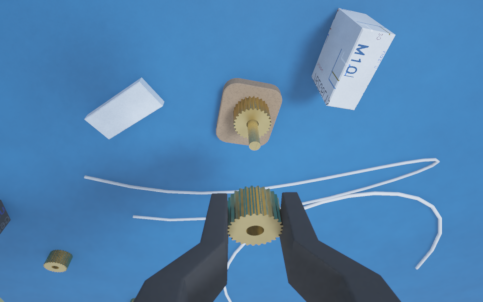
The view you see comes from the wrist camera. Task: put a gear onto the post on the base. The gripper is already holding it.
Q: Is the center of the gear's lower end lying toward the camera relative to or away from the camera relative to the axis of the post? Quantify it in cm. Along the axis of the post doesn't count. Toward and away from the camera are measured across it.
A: away, 0.10 cm
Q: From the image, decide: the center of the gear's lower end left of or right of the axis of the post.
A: left
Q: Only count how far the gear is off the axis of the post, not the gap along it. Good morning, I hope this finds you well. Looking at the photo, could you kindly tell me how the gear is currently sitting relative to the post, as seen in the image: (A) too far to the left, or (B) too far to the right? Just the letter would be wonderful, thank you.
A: A
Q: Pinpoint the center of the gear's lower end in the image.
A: [252, 202]
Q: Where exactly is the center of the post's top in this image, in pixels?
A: [254, 146]
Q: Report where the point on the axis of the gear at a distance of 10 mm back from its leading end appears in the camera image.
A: [254, 220]
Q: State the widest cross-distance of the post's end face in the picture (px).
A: 12 px
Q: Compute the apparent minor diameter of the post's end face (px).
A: 9 px
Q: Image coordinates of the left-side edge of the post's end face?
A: [249, 146]
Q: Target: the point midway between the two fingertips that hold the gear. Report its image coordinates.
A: [254, 213]
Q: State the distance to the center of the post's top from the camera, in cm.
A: 15.5 cm
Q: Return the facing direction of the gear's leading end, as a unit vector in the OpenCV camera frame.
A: [-0.03, -0.65, 0.76]
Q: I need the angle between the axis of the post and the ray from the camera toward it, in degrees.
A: 40°
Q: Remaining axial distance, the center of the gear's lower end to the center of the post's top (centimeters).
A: 3.98 cm
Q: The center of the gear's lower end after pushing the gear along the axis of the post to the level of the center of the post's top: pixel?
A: [248, 147]
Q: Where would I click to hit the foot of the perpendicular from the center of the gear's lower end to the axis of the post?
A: [260, 200]
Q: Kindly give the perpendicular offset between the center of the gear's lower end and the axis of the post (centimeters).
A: 0.37 cm
